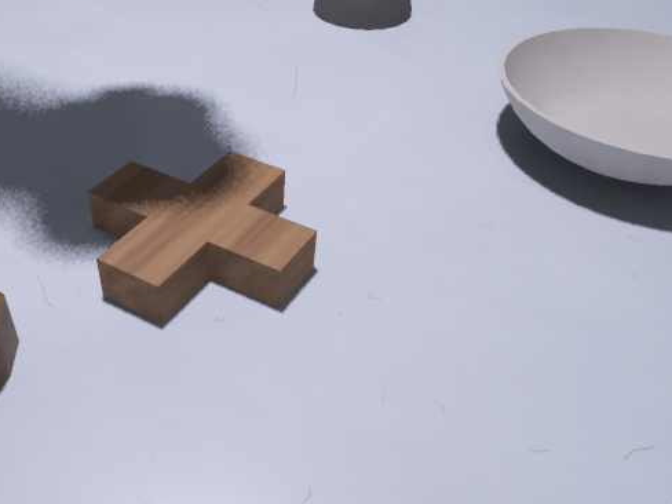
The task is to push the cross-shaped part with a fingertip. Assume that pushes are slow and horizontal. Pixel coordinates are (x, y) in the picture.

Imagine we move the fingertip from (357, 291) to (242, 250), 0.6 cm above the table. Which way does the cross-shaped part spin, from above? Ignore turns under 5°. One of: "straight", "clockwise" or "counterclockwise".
straight
